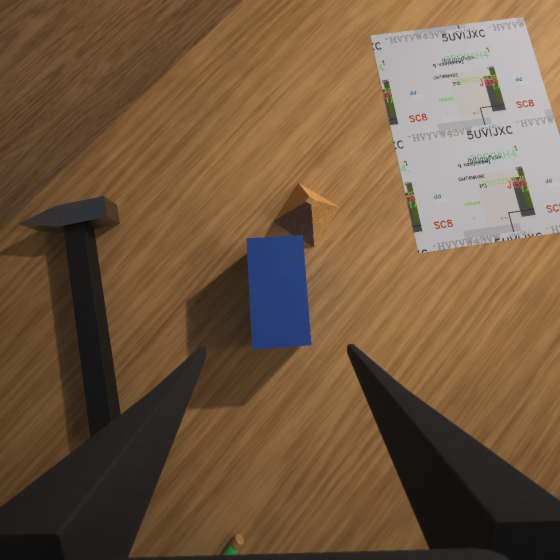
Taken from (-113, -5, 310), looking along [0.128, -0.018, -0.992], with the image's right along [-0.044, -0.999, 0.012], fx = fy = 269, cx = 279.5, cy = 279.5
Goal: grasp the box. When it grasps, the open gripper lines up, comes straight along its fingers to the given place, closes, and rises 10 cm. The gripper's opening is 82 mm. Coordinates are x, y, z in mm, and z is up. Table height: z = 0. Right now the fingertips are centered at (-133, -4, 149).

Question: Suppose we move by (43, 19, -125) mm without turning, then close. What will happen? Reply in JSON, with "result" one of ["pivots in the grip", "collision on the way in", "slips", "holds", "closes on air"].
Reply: {"result": "collision on the way in"}

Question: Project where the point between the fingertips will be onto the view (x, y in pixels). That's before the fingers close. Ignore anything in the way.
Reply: (257, 293)
